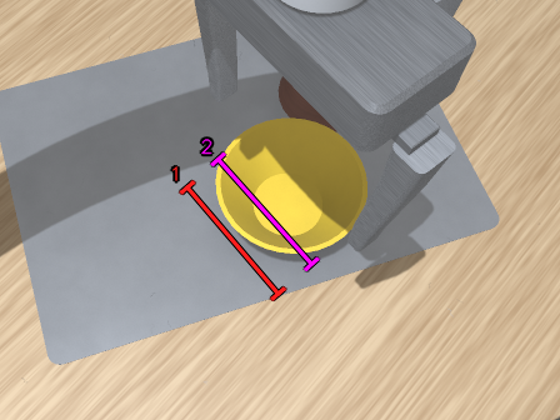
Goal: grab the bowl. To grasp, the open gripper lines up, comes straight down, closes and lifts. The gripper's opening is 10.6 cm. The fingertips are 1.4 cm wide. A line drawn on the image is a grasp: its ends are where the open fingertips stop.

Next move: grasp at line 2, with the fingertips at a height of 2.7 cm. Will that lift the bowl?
Yes
